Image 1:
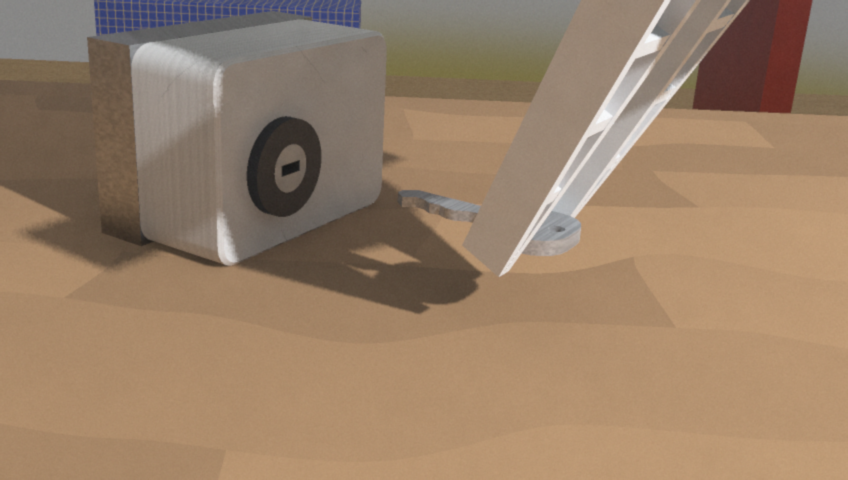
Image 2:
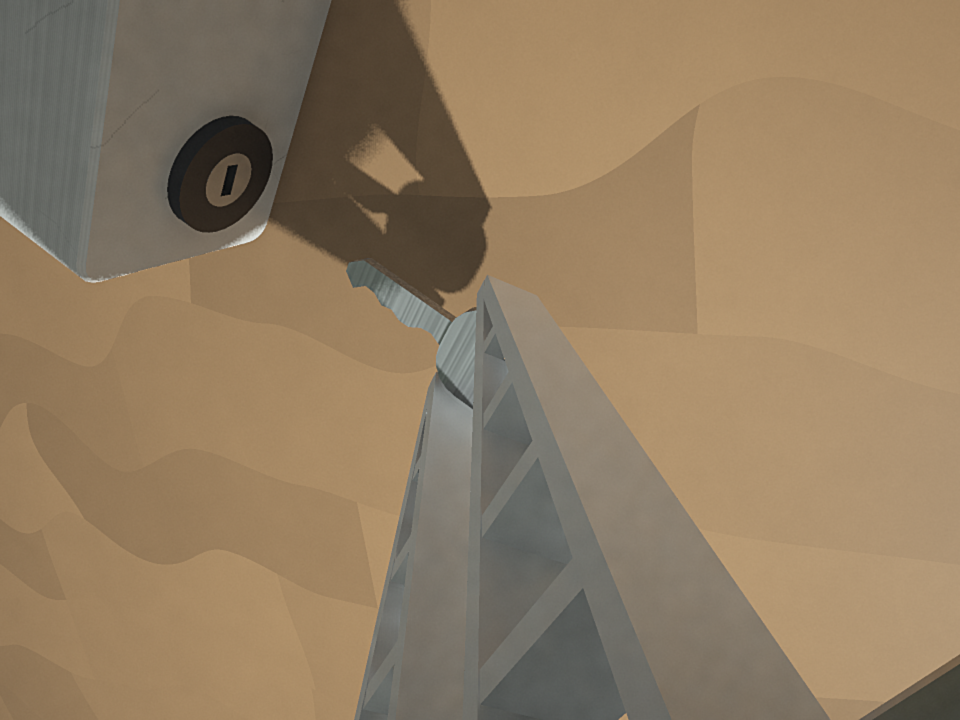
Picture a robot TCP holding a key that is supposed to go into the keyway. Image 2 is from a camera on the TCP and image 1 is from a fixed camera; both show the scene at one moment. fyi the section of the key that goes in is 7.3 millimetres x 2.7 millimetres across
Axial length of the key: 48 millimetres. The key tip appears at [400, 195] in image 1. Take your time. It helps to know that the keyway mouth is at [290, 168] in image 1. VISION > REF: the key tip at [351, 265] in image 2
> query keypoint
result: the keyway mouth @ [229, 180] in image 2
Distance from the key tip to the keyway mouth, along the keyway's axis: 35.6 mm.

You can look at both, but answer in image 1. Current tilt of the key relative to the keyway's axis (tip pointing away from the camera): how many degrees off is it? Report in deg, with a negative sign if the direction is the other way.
0
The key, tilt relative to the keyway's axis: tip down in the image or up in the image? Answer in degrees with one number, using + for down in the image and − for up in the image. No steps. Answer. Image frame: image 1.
0
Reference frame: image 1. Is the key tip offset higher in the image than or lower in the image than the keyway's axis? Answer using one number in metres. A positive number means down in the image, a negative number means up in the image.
-0.0001
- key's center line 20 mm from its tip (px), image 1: [468, 213]
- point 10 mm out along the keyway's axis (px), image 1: [319, 175]
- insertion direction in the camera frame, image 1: [-0.84, -0.23, 0.48]
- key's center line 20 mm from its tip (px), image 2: [424, 317]
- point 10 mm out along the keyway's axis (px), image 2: [262, 203]
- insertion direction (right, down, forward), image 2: [-0.81, -0.56, 0.17]
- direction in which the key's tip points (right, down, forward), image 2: [-0.81, -0.57, 0.17]
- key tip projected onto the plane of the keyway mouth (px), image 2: [228, 180]
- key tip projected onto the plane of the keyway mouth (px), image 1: [290, 167]
